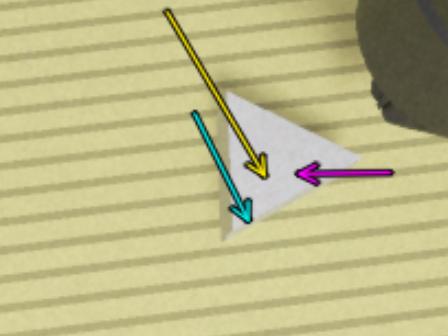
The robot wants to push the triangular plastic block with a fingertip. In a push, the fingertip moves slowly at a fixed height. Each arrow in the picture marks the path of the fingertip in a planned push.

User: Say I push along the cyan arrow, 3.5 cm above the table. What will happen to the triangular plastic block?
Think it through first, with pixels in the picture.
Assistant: The push goes from [194, 113] to [248, 220].
In the picture, it goes mostly down.
The center of mass is at [266, 169]. Projected to the push's height, it's at [272, 161].
The push's line passes left of the center of mass.
Pushing down, left of the center of mass, turns it counterclockwise.
Answer: It slides, and turns counterclockwise by about 20° (seen from above).
